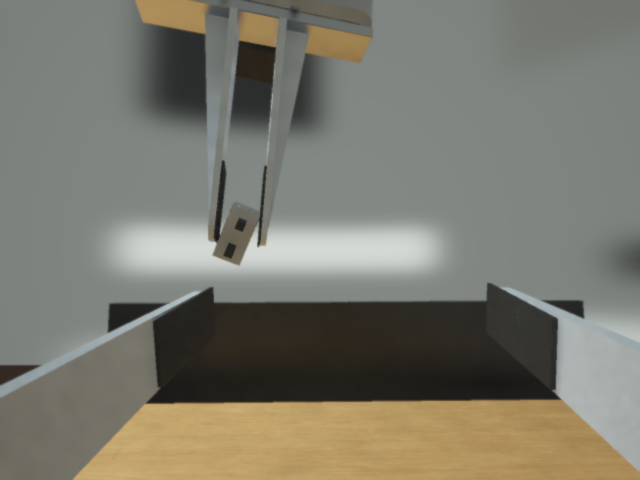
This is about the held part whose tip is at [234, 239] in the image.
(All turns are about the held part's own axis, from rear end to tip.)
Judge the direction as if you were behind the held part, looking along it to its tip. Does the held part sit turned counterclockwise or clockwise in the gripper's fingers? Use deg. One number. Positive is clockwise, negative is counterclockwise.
-17
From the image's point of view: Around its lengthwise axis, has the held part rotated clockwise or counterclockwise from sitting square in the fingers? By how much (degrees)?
clockwise, 17°
